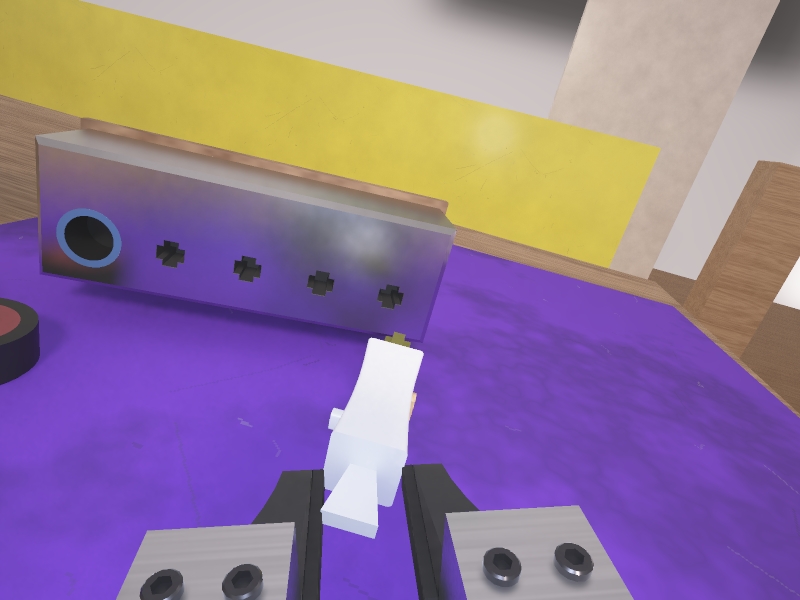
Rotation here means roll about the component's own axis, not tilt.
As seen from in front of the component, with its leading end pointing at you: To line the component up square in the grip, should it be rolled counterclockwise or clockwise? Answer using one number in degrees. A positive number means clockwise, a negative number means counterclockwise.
12
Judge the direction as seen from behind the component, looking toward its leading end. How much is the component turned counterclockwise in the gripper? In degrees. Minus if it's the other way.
-12
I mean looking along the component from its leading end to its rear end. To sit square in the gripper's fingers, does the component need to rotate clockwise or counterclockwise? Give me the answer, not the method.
Clockwise
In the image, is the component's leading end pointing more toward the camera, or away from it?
Away
